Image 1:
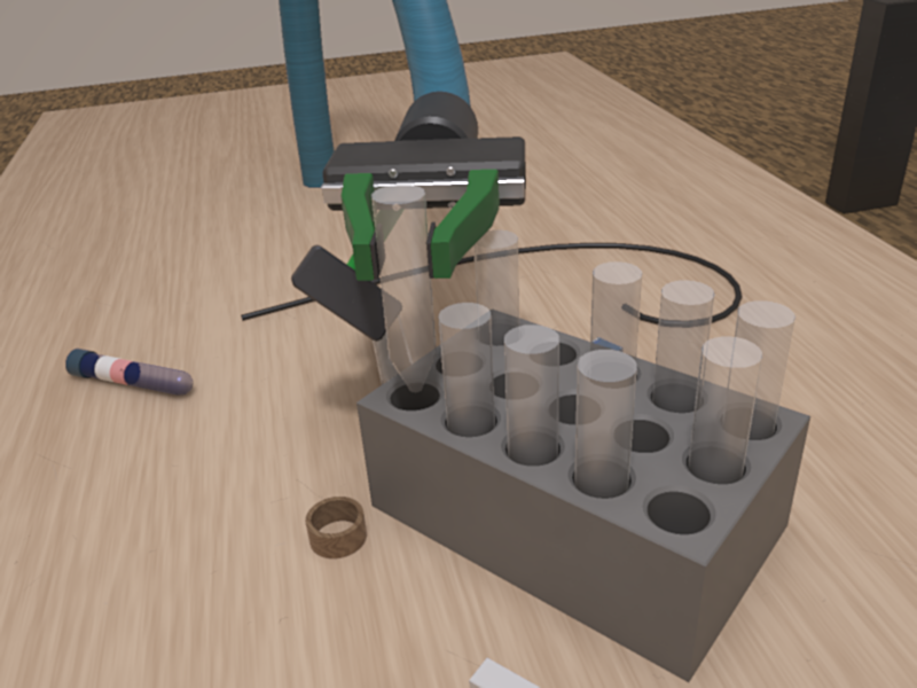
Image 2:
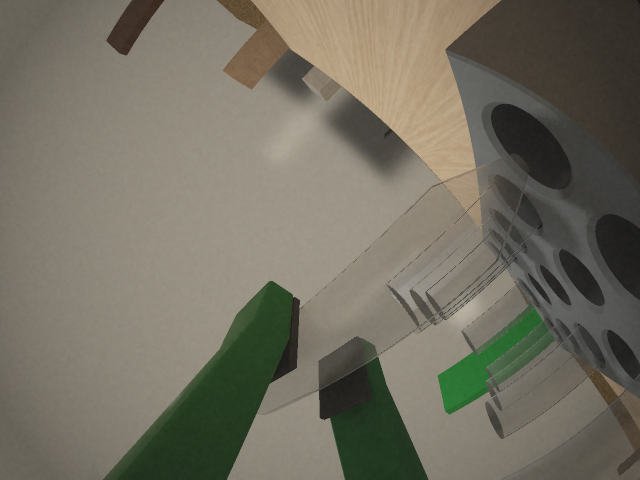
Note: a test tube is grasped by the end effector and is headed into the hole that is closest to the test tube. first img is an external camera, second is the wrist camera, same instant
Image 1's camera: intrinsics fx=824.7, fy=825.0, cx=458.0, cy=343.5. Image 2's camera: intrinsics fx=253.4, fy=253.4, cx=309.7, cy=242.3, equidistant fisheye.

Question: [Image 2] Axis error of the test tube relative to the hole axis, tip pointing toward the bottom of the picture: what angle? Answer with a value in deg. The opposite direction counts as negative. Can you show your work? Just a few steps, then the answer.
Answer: Tip at x=520, y=163
50 mm back along its center line: x=388, y=292
If it were straight, that would be at x=387, y=291
The difference has a component of 1.4 px toward the bottom of the picture
At about 3.68 px/mm, that's 1.4 / 3.68 = 0.4 mm
Its back end leans asin(0.4 / 50) = 0° that way
Final answer: 0
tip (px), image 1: x=415, y=389
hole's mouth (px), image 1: x=414, y=393
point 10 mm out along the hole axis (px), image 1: x=413, y=379
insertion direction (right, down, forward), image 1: [0.06, 0.85, 0.53]
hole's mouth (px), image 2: x=526, y=152
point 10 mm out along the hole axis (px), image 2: x=504, y=177
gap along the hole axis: 3.3 mm
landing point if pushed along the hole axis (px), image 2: x=526, y=155
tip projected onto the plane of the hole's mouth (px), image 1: x=416, y=394
